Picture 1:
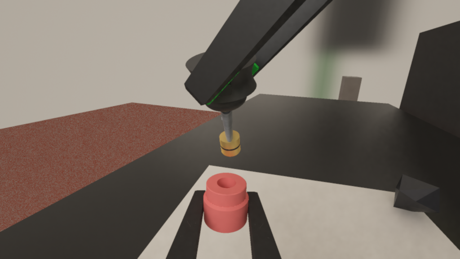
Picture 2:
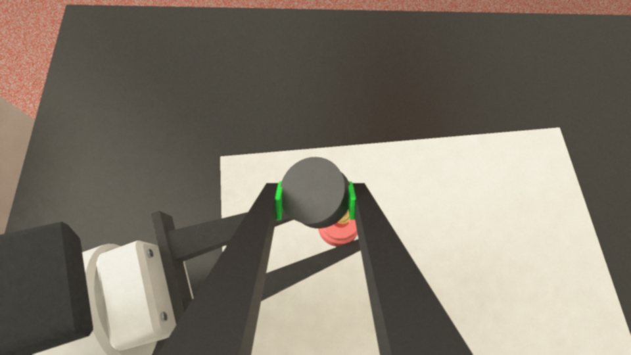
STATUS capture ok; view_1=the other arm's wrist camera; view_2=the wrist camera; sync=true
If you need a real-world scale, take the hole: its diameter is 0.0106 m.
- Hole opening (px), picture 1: [226, 182]
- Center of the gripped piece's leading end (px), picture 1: [230, 150]
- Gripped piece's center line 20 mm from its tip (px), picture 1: [227, 118]
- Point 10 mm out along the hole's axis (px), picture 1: [226, 166]
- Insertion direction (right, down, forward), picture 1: [-0.03, 0.95, 0.32]
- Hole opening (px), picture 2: [340, 218]
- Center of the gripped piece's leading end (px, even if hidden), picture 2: [343, 214]
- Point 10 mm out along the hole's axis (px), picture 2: [341, 214]
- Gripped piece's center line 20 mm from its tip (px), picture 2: [331, 205]
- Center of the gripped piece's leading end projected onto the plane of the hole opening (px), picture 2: [340, 221]
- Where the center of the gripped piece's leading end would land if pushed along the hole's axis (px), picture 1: [229, 183]
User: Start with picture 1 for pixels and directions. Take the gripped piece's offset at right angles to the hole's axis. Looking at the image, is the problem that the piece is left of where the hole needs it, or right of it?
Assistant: It's right of it.
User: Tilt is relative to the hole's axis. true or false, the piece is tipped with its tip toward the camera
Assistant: false
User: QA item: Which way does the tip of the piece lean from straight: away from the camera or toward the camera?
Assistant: The tip leans 19° away from the camera.
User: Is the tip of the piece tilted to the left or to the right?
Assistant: The tip is tilted to the right.
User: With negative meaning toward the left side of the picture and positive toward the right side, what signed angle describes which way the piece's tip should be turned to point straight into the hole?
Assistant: -6°
